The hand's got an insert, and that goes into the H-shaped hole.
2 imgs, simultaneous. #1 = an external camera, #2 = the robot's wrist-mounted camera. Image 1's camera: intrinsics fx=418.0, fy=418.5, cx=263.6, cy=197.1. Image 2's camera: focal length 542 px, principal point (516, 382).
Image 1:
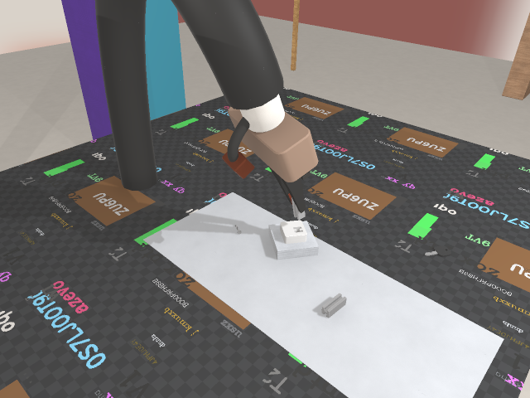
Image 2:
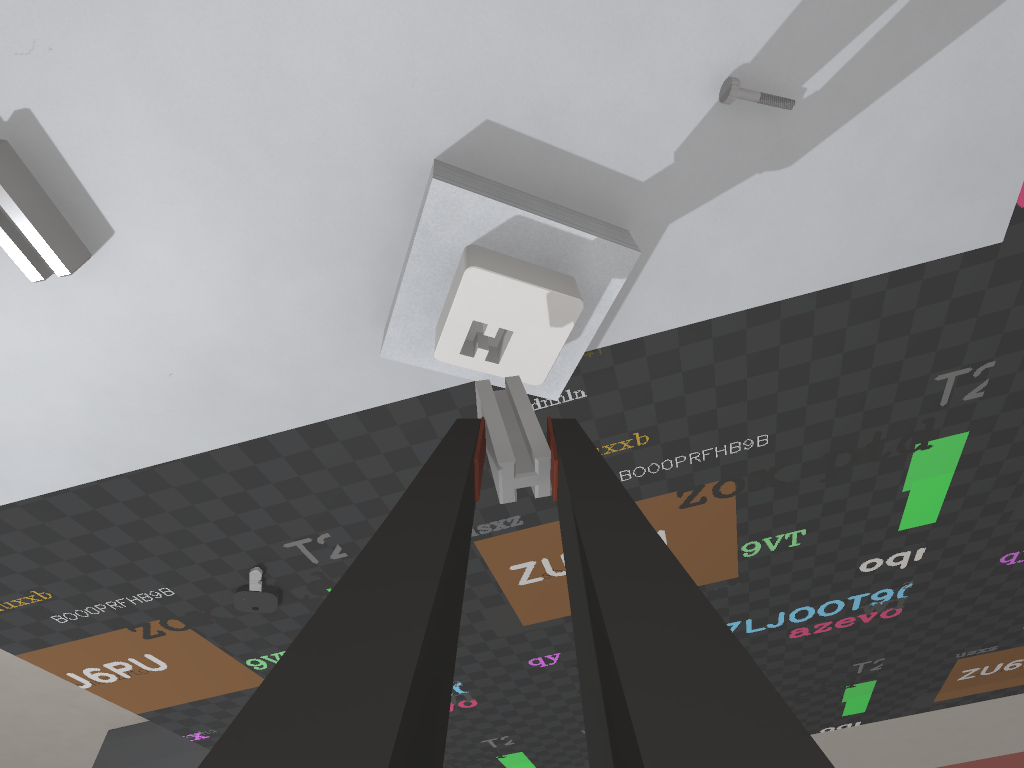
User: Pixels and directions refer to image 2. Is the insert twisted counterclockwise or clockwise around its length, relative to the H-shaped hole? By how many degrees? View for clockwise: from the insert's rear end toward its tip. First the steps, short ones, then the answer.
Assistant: Across its tip, its midline runs from (478, 398) to (517, 393)
Matched to the H-shaped hole, that would run from (479, 392) to (515, 399)
So it's rolled about 22° counterclockwise
Answer: 22 deg counterclockwise
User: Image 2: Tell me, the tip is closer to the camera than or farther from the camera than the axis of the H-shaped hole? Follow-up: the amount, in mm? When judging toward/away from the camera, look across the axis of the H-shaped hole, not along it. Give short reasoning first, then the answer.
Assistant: Image 2: tip at (497, 395), H-shaped hole at (486, 342)
Image 1: tip at (299, 216), H-shaped hole at (298, 229)
Let g be the gap along the axis, d the offset away from image 2's camera, and s the offset to the right in image 2
s ≈ 2.1 mm
In image 2 it looks 15.9 mm out along the axis: 0.57 g + 0.82 d - 0.01 s = 15.9
In image 1 it looks 1.2 mm across the axis (right is positive): 0.75 d - 0.66 s = 1.2
Solving: g = 23.0 mm, d = 3.4 mm
Answer: 3.4 mm farther
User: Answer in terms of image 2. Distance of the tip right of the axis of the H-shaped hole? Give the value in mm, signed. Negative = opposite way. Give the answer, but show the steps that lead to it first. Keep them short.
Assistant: Tip at (497, 395), H-shaped hole at (486, 342)
Gap along the axis ≈ 22.8 mm
Pushed straight in, it lands at (493, 350)
Its miss has a component of 6.4 px right
Scale that way ≈ 3.05 px/mm
Offset = 6.4 / 3.05 = 2.1 mm
Answer: +2.1
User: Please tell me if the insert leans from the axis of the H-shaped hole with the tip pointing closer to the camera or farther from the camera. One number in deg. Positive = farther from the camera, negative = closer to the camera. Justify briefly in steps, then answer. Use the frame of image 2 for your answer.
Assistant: If it were straight, the insert would be seen about 41° from end-on
It's seen about 35° from end-on
Its rear end leans 41 - 35 = 6° closer to the camera, so its tip points farther from the camera
Answer: +6
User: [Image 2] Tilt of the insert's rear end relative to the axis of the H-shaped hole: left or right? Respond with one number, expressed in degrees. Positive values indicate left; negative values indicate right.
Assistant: -7
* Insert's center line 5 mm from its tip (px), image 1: (299, 214)
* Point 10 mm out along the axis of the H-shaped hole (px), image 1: (298, 224)
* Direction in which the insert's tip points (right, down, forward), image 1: [0.15, 0.85, 0.51]
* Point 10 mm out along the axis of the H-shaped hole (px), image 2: (487, 361)
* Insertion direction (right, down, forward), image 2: [-0.09, -0.63, 0.77]
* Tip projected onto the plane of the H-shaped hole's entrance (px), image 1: (298, 228)
